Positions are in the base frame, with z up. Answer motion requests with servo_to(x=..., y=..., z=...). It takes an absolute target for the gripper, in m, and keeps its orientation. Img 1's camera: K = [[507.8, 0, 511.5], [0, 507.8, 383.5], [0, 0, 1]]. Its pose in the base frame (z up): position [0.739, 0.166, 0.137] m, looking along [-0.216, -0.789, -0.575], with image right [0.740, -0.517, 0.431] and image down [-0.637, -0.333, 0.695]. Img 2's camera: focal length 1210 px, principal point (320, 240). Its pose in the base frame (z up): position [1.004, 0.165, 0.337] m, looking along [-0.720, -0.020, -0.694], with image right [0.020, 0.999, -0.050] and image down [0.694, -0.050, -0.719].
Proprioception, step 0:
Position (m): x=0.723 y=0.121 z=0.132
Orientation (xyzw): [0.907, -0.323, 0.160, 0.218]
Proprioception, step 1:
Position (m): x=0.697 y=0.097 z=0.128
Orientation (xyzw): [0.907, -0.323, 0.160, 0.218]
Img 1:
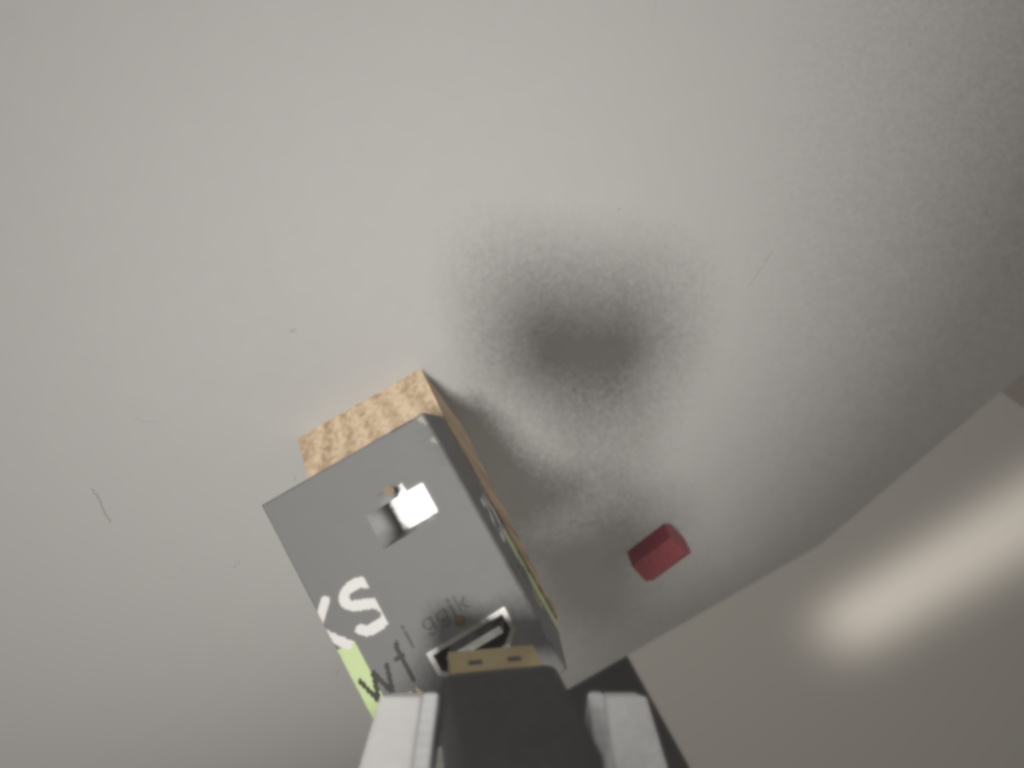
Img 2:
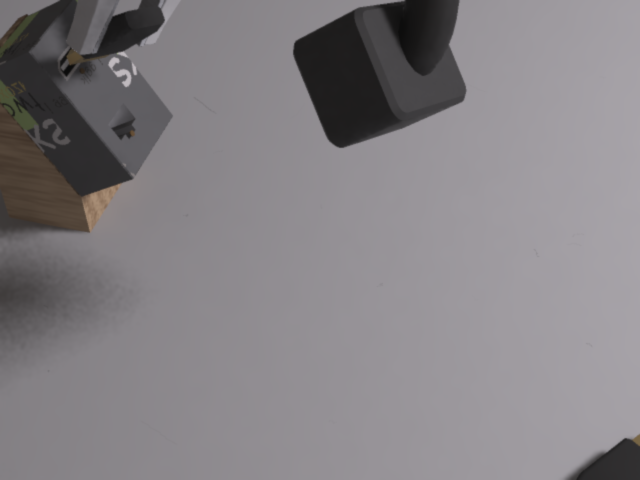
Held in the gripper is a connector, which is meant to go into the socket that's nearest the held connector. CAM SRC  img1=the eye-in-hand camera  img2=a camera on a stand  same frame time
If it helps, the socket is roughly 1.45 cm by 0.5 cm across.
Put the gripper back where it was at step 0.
servo_to(x=0.723, y=0.121, z=0.132)
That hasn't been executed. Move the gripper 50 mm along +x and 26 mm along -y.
servo_to(x=0.747, y=0.071, z=0.128)
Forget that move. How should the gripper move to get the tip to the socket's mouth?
servo_to(x=0.691, y=0.091, z=0.123)
